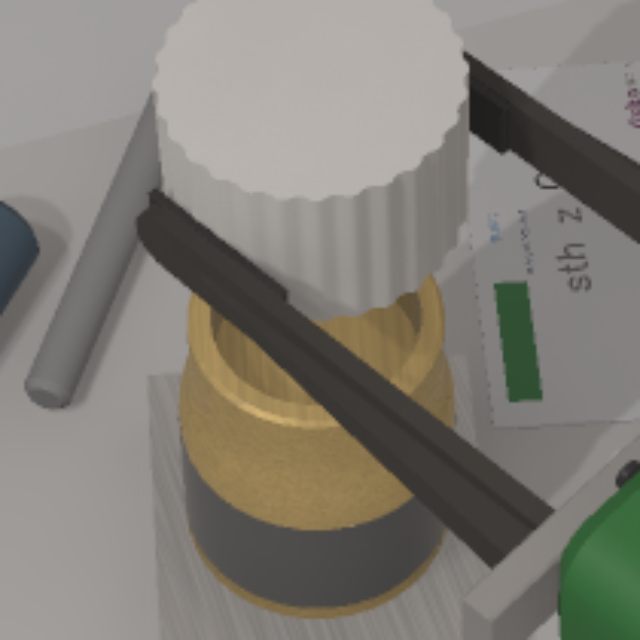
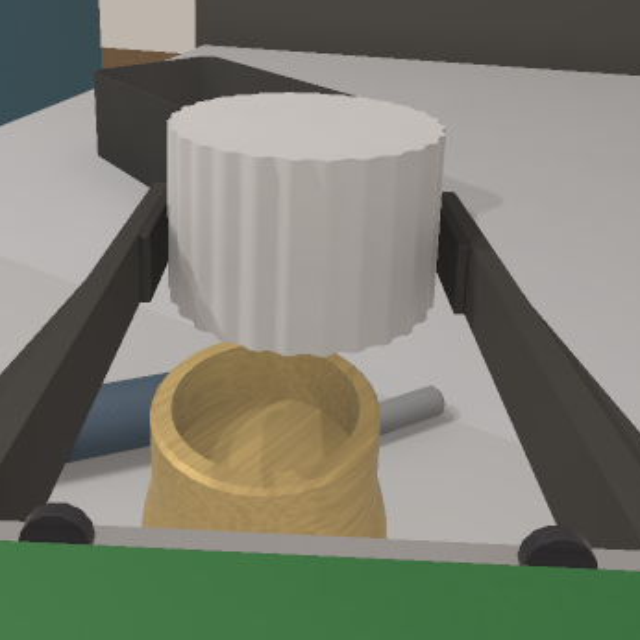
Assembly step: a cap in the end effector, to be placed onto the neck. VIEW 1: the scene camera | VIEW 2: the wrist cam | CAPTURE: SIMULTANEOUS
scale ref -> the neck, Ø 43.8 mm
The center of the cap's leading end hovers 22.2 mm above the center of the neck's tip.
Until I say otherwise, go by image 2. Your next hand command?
Tilt the cap's top 2° toward the viewer, pivoting on its leading end. Shift the cap 6 mm to the left and 6 mm toward the viewer. Then slide it straight on.
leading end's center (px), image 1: (316, 198)
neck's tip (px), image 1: (315, 315)
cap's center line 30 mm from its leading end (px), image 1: (311, 83)
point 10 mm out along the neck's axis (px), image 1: (315, 282)
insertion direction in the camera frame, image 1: [0.01, 0.58, 0.81]
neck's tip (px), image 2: (265, 400)
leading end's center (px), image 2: (300, 281)
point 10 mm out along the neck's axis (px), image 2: (266, 354)
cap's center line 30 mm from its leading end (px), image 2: (305, 130)
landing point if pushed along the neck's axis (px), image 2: (298, 382)
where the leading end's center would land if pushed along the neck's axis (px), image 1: (317, 274)
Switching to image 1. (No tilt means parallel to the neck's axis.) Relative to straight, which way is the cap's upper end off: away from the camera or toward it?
Its upper end is off away from the camera.
